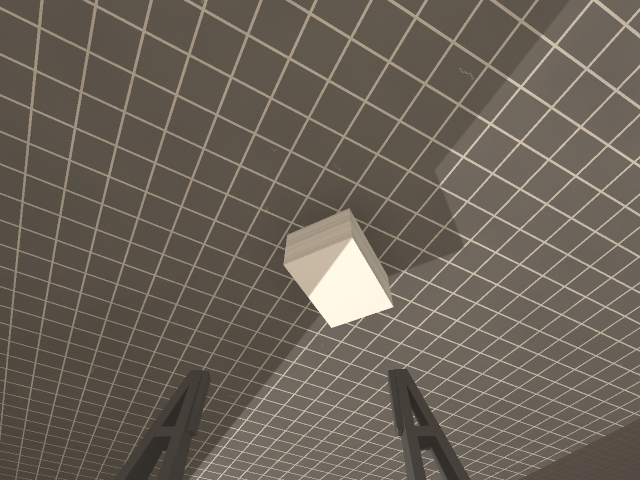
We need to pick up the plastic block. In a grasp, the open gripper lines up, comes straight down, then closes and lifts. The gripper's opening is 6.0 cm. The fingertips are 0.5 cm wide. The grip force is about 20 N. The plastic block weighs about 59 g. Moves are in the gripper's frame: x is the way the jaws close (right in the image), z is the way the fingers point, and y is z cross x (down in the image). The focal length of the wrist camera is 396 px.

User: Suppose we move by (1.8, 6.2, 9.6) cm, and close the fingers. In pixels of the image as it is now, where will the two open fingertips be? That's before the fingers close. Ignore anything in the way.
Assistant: (293, 298) and (388, 297)

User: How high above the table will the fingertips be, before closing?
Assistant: 1.5 cm

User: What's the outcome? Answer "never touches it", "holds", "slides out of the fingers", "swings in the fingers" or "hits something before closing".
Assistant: slides out of the fingers
